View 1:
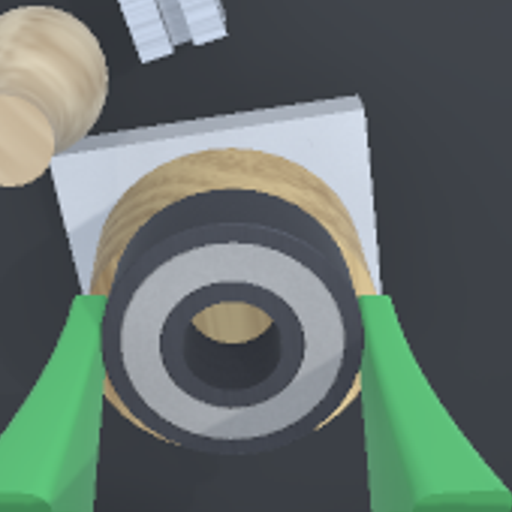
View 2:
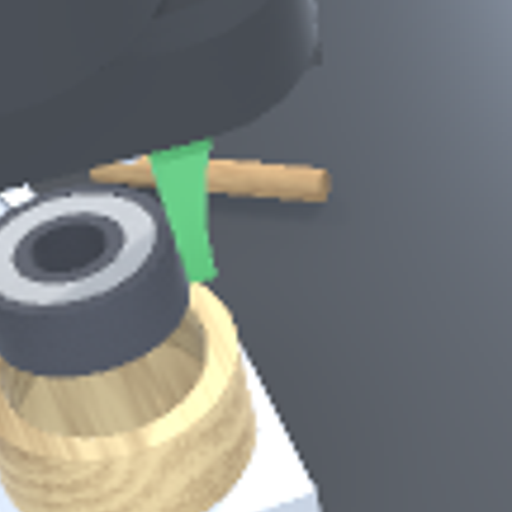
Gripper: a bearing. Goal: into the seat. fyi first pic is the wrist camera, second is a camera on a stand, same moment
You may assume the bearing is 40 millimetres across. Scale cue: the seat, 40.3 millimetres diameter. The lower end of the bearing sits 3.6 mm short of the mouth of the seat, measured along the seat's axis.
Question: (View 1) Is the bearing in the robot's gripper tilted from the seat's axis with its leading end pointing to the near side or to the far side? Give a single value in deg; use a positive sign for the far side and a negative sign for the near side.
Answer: +7.4
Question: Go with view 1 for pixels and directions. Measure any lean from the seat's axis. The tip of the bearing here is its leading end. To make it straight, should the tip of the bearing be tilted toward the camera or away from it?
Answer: The tip should be tilted 7.4° toward the camera.
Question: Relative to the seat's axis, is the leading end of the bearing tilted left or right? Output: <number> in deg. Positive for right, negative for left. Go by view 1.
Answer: +1.6
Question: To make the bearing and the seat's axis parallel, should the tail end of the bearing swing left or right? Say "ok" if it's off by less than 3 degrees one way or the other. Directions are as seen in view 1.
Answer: ok
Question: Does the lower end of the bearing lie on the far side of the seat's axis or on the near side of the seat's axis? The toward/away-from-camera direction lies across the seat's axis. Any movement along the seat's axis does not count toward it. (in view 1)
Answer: near side
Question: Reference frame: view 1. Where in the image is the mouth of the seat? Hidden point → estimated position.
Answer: (233, 340)
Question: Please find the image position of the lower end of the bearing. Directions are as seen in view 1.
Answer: (232, 302)
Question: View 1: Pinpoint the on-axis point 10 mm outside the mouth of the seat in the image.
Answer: (235, 375)
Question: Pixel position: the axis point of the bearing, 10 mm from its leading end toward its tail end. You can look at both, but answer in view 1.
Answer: (232, 330)
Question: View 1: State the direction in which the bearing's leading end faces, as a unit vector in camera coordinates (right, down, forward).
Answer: [0.00, -0.30, 0.95]
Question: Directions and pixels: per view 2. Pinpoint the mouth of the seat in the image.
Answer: (103, 359)
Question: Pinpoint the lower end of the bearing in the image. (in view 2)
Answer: (89, 310)
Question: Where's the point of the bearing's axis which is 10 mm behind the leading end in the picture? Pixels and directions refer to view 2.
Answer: (76, 270)
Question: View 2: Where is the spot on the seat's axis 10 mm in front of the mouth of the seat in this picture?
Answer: (92, 323)
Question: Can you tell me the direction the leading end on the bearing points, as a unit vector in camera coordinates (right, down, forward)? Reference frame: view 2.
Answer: [0.13, 0.67, 0.73]
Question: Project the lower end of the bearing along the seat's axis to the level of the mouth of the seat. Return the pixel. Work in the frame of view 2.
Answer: (93, 323)
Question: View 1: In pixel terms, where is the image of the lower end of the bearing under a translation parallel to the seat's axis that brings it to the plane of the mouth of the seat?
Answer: (231, 291)
